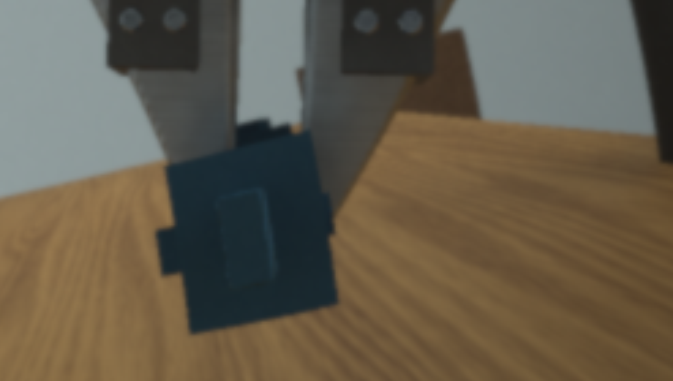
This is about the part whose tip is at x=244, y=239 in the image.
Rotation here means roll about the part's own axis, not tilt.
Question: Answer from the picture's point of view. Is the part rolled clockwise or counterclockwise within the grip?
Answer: counterclockwise
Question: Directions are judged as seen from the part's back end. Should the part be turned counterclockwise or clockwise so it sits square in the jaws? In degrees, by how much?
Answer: 15.8° counterclockwise
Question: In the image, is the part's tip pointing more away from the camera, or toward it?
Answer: toward
